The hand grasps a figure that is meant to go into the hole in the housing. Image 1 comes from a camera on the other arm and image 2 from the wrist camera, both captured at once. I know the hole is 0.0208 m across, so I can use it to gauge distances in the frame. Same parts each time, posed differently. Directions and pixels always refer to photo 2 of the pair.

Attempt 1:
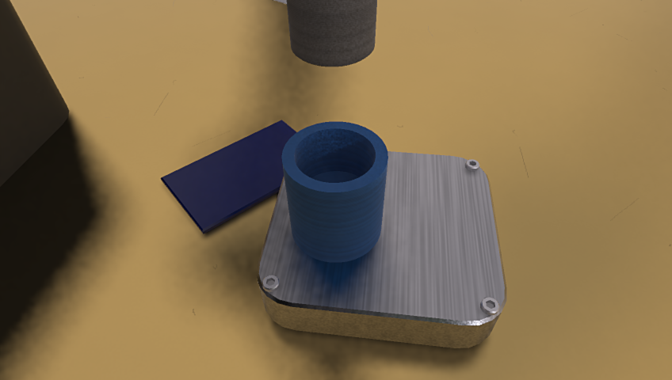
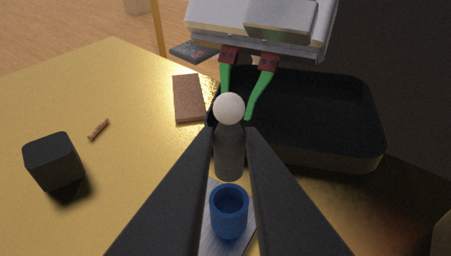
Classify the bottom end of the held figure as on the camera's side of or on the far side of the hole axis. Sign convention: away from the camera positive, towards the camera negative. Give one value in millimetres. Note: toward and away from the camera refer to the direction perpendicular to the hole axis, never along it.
0.0
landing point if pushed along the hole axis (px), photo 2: [228, 199]

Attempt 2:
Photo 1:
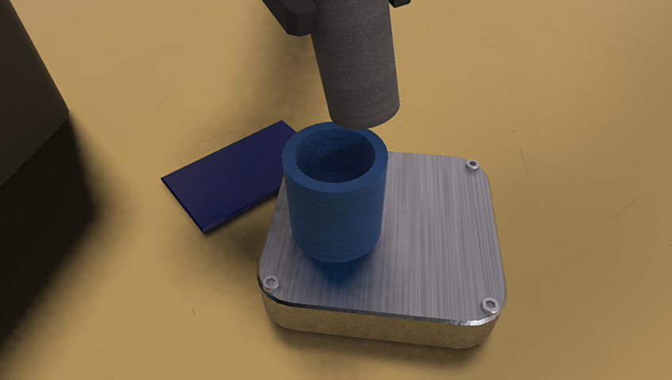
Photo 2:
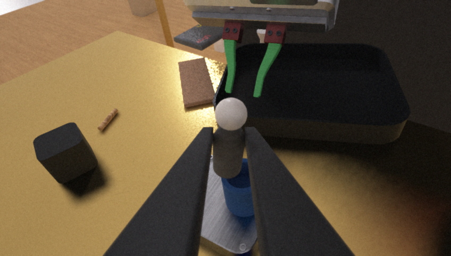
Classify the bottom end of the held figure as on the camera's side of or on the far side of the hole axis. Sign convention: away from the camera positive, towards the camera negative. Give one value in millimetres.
-0.5
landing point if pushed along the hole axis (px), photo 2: [228, 176]
